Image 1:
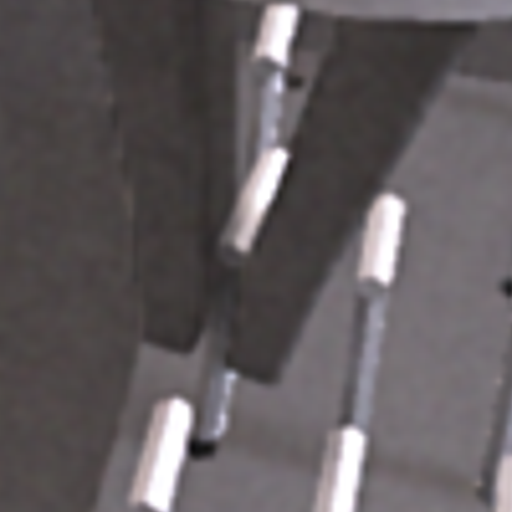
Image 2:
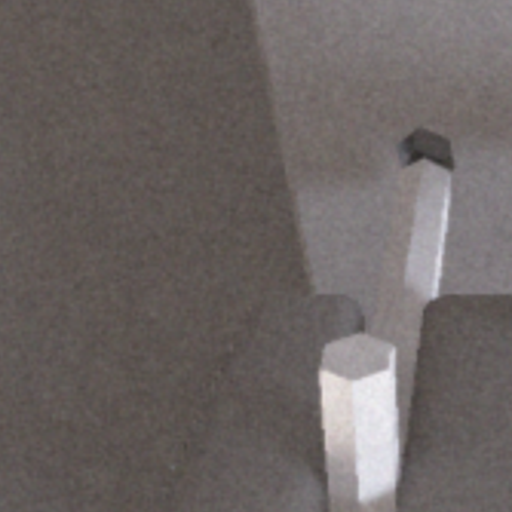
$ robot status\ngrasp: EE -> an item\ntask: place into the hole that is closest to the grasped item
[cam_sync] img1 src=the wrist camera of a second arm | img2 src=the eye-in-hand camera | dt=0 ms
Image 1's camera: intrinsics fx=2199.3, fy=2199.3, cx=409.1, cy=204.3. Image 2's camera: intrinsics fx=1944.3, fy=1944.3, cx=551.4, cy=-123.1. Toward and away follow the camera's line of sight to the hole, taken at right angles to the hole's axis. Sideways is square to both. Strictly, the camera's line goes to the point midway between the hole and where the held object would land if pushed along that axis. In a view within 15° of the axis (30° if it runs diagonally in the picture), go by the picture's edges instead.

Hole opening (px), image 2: (425, 156)
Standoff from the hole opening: 3.5 mm
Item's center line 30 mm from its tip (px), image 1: (234, 263)

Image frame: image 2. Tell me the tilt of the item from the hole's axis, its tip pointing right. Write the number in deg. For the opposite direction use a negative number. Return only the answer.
-9
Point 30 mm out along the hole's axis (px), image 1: (217, 245)
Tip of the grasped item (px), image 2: (425, 181)
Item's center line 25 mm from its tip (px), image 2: (386, 435)

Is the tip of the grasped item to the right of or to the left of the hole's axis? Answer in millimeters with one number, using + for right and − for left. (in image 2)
0.7
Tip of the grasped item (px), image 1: (206, 428)
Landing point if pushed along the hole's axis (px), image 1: (204, 450)
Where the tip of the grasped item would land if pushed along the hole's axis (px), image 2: (434, 160)

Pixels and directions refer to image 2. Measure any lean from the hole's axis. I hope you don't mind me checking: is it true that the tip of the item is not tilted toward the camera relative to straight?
No

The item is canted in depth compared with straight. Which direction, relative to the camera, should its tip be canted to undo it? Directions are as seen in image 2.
Away from the camera
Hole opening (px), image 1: (200, 447)
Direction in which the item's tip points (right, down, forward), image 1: [-0.17, 0.64, 0.75]
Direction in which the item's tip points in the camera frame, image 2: [0.02, -0.40, 0.91]
